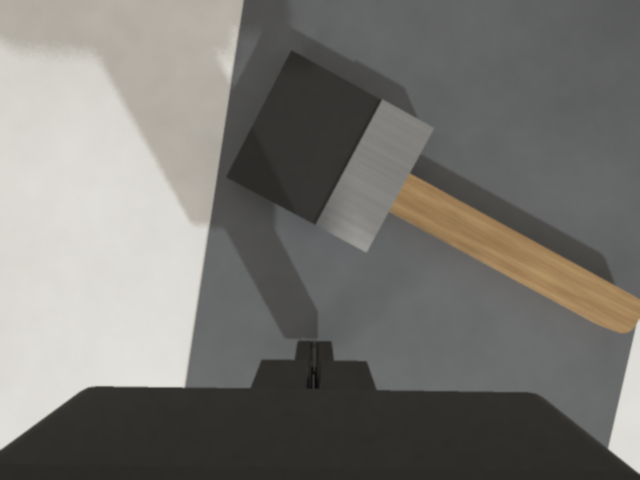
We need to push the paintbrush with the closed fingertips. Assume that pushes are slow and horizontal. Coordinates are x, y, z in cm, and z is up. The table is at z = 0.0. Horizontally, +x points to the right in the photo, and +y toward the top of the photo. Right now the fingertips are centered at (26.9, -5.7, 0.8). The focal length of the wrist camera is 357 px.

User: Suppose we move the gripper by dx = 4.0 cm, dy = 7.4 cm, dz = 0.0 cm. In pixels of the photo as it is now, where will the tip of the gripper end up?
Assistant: (400, 198)

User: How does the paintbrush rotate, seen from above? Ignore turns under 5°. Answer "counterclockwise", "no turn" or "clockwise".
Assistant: no turn
